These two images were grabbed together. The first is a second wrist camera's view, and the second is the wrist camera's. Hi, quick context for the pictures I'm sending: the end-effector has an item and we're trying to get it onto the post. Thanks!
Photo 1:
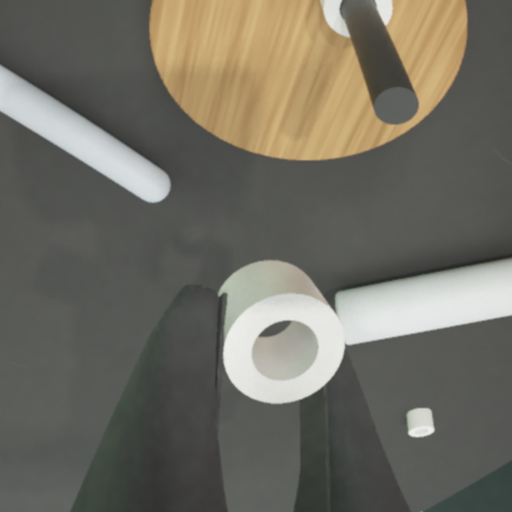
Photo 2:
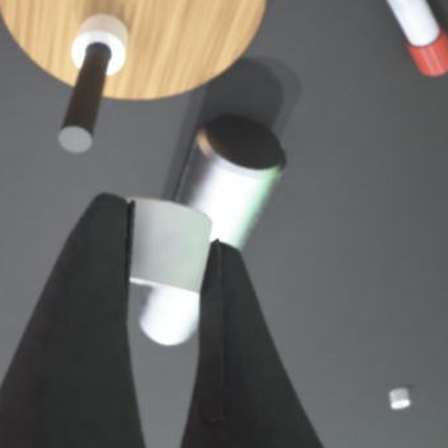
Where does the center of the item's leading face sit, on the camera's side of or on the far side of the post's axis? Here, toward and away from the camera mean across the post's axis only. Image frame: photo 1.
far side
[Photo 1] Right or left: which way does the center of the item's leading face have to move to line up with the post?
right
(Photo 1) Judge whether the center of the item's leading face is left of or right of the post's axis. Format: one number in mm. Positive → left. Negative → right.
24
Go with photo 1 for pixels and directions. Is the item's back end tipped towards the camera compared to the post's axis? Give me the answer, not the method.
yes
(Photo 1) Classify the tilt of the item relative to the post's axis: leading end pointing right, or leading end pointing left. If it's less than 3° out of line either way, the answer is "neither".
left
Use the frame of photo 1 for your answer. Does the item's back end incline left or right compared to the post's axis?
right
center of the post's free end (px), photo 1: [396, 106]
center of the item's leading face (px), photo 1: [266, 310]
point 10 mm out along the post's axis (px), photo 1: [409, 144]
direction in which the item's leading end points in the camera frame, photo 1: [-0.10, -0.48, 0.87]
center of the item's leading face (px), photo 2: [168, 211]
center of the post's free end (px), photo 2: [75, 139]
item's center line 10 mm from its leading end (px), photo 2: [154, 274]
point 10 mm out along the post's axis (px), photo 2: [67, 170]
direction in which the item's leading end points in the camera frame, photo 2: [0.23, -0.97, 0.08]
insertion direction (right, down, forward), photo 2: [0.10, -0.80, 0.59]
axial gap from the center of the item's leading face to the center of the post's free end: 31 mm
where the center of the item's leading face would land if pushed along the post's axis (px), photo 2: [173, 95]
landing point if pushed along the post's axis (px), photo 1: [262, 161]
